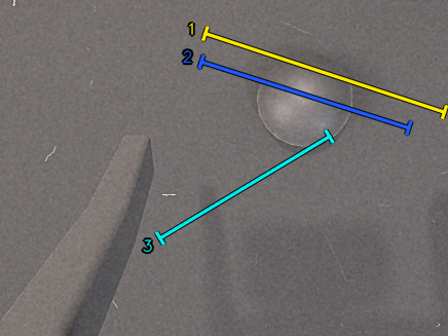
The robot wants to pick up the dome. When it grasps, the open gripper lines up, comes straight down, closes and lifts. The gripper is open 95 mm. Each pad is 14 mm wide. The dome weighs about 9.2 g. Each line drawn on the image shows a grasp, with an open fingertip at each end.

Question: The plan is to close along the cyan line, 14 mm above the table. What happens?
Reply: A finger hits the dome on the way in.
